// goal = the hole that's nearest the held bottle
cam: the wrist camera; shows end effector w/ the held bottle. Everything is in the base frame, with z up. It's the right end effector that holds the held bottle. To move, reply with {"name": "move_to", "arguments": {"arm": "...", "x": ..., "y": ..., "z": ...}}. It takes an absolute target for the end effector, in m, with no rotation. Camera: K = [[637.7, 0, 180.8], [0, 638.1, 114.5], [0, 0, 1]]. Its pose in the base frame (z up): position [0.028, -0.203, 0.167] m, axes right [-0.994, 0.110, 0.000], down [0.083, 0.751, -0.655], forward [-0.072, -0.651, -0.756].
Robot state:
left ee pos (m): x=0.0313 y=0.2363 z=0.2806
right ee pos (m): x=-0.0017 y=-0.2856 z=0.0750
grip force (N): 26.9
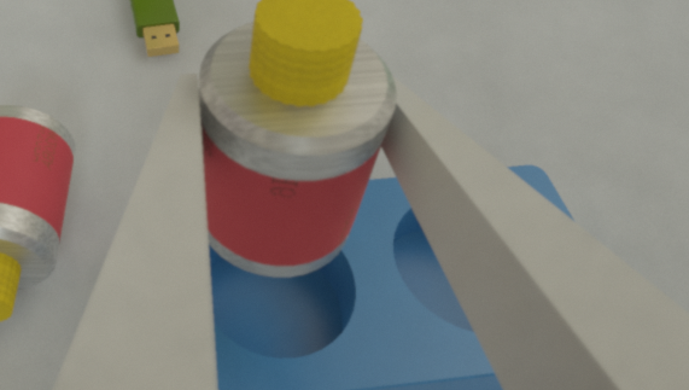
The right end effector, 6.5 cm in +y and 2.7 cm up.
{"name": "move_to", "arguments": {"arm": "right", "x": -0.0017, "y": -0.2206, "z": 0.1020}}
